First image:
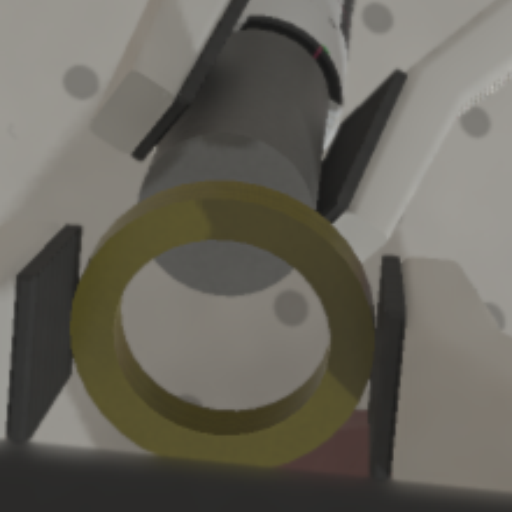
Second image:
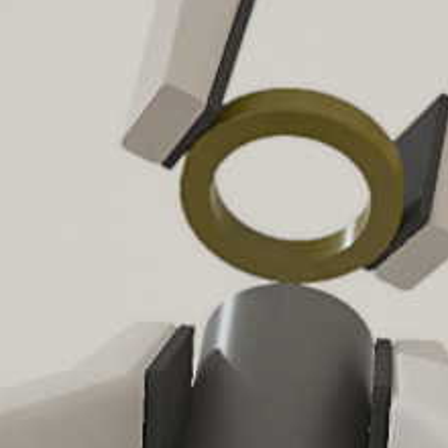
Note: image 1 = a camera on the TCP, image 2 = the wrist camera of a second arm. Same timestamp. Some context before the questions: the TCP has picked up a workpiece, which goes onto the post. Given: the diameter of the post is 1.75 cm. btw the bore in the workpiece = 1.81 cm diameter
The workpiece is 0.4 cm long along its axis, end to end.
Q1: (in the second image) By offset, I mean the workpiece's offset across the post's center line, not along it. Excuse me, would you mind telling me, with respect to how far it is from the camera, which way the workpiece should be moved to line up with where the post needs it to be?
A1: Farther from the camera
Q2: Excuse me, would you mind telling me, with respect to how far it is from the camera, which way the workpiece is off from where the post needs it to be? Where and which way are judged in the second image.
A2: Too near the camera
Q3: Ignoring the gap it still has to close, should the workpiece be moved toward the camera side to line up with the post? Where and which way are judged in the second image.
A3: No
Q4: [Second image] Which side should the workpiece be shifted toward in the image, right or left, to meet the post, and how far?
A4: Right, 1.9 mm
